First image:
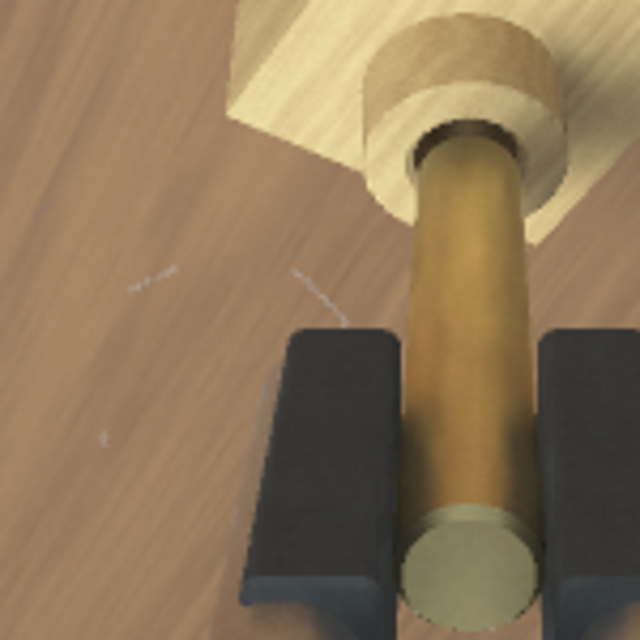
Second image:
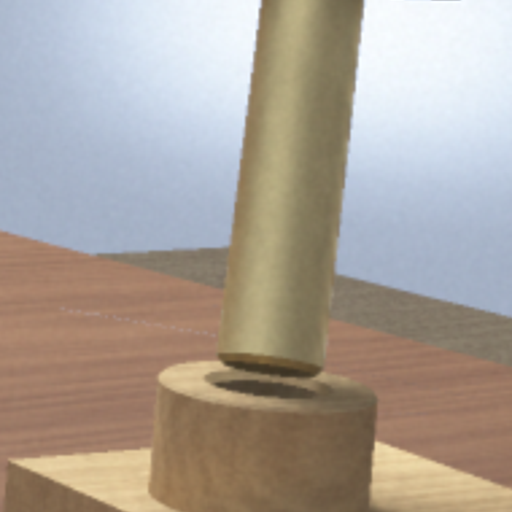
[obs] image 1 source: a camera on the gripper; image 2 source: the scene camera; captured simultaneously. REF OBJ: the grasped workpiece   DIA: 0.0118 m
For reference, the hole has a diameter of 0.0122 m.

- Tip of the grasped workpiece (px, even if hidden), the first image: [469, 179]
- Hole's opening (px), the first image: [466, 163]
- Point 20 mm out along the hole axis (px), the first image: [476, 300]
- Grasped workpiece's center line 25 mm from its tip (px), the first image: [469, 299]
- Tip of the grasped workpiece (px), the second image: [269, 369]
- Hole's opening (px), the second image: [268, 383]
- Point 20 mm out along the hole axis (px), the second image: [283, 199]
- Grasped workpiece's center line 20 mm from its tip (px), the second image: [290, 187]
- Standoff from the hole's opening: 2 mm
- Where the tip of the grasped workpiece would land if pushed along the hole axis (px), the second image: [267, 385]
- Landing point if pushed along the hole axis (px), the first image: [468, 168]
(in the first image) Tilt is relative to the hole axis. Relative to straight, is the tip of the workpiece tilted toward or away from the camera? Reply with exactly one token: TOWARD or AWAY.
AWAY
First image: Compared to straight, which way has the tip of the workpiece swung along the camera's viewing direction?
Away from the camera
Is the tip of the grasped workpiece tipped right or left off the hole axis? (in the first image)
Right
